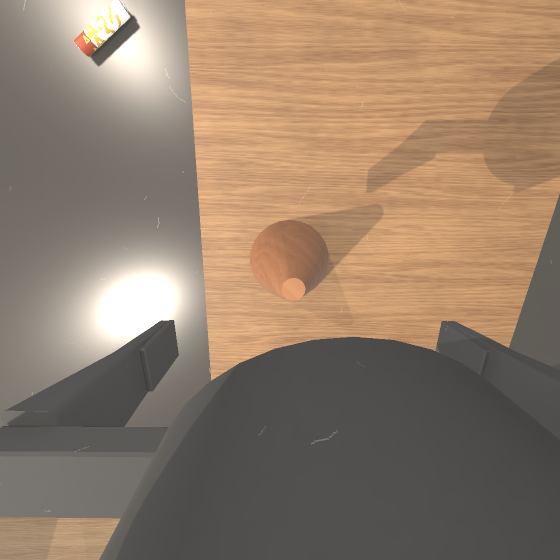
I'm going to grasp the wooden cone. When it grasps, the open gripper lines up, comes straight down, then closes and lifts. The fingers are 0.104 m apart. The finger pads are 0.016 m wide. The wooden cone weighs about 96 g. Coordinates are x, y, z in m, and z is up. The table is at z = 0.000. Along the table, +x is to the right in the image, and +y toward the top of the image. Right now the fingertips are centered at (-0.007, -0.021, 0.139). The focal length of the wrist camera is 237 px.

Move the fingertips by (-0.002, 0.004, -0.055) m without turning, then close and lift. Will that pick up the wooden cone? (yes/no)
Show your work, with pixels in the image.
Open fingertips: (210, 286) and (378, 286)
Their height above the table: 0.084 m
Way in: clear.
The fingers overlap it by 0.003 m from their tips.
Width at the pads: 0.016 m
Once gripped, the pads press on it about 20° from head-on.
Weight: about 96 g
Center of mass: (290, 266), 0.001 m horizontally from the middle of where it's gripped
The pads can hold that.
Answer: yes

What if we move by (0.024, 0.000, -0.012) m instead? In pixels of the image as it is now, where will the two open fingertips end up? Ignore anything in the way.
(242, 324) and (475, 325)

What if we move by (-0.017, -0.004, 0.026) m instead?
(87, 393) and (432, 395)
